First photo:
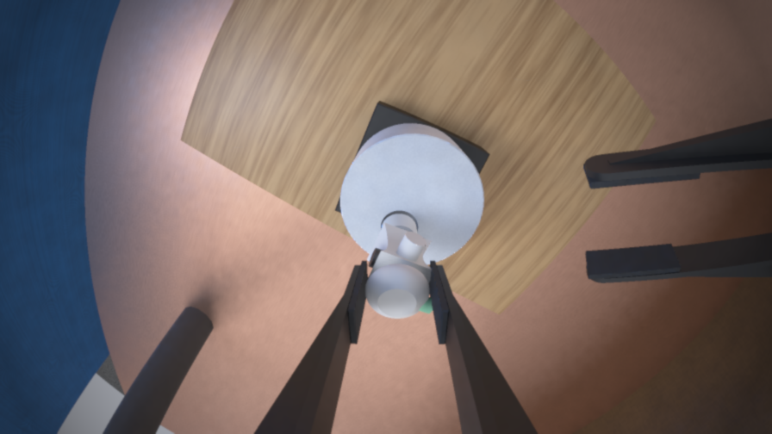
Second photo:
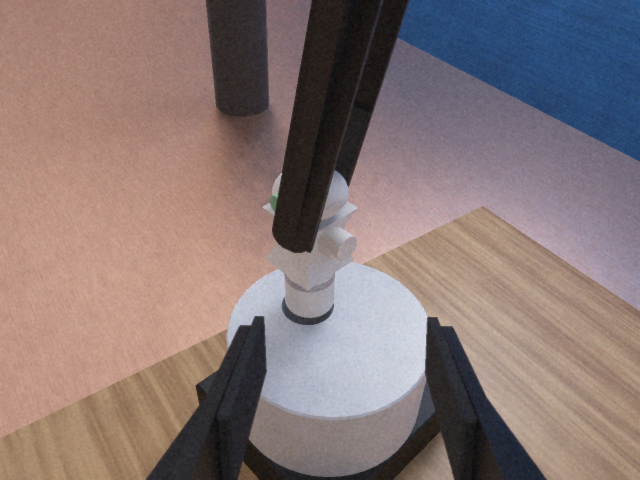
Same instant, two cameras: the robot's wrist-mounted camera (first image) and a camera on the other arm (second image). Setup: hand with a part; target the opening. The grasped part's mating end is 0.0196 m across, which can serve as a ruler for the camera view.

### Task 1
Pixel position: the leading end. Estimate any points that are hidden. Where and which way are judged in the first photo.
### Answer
[399, 228]

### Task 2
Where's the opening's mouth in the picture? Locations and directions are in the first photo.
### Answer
[399, 227]

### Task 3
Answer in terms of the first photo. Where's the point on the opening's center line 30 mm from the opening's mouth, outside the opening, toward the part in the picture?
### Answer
[399, 256]

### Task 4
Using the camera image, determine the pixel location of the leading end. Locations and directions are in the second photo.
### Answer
[309, 300]

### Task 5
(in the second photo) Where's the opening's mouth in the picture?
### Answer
[307, 305]

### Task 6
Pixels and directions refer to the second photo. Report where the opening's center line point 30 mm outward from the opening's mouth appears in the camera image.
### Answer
[308, 249]

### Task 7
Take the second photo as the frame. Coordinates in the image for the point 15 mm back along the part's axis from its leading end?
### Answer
[309, 273]

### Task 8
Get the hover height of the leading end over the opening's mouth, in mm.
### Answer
2.8 mm

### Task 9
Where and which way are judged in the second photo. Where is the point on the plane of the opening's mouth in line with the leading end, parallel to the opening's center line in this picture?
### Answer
[309, 305]

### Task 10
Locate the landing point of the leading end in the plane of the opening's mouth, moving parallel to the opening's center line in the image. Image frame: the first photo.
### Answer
[399, 226]

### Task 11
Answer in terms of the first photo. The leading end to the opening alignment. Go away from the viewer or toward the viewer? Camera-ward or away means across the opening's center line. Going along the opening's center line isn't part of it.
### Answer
Away

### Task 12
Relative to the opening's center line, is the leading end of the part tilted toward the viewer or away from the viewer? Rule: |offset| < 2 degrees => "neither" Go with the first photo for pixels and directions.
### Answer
neither

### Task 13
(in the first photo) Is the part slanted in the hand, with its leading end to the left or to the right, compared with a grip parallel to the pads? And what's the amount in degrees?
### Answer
Right, 1 degree
